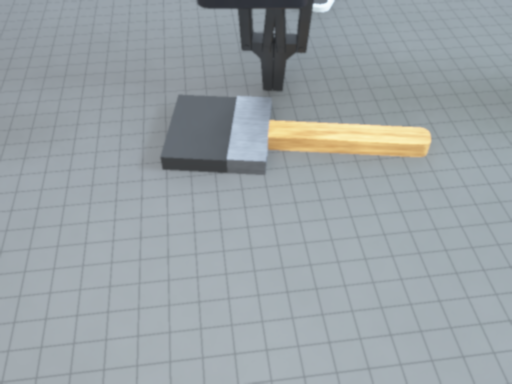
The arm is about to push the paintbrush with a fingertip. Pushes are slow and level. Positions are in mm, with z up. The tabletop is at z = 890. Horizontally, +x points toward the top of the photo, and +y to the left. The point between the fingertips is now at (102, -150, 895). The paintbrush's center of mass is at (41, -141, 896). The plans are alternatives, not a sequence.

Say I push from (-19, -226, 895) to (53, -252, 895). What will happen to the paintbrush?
It slides, and turns counterclockwise by about 15° (seen from above).

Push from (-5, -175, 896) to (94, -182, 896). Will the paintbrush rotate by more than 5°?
Yes

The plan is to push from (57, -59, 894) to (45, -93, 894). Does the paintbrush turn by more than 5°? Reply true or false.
false

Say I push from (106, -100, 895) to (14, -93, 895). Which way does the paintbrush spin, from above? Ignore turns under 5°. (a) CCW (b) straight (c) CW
a

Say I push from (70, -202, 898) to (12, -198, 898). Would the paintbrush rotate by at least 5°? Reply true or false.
true

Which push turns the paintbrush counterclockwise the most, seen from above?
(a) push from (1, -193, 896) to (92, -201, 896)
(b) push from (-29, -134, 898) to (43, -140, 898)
(a)

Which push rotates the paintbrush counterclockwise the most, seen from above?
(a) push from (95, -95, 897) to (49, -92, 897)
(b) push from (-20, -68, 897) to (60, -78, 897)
(a)

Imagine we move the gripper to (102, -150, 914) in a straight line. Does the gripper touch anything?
No.

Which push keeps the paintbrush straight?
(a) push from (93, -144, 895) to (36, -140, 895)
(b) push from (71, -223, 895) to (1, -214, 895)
(a)

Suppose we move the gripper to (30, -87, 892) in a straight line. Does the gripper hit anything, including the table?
Yes.
